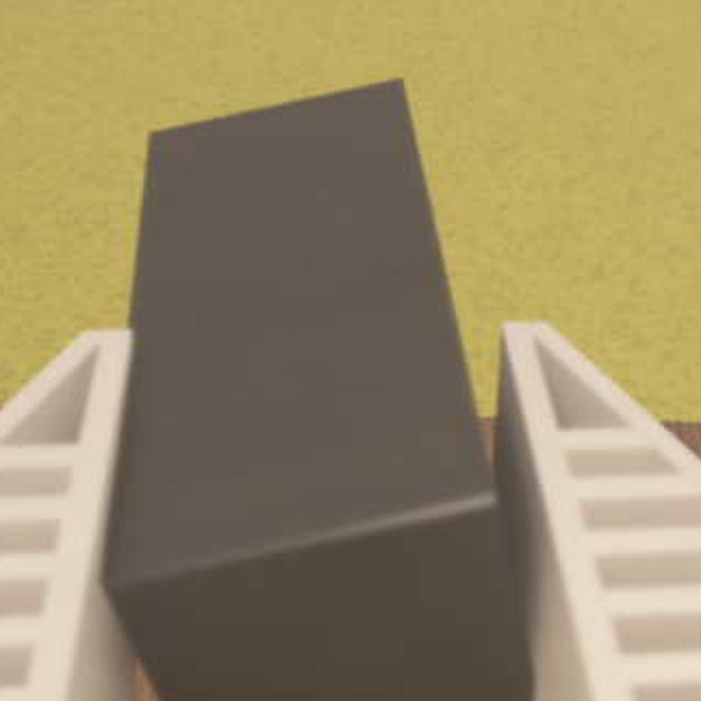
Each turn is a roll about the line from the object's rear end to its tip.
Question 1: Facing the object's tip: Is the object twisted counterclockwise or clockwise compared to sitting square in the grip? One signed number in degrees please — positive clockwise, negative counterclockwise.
+12.4
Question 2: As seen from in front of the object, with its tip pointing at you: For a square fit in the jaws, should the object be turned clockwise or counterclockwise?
counterclockwise
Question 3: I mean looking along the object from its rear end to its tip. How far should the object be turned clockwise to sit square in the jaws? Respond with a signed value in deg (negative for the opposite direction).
+12.4
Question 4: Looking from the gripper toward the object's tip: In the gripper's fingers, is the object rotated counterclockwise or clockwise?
counterclockwise
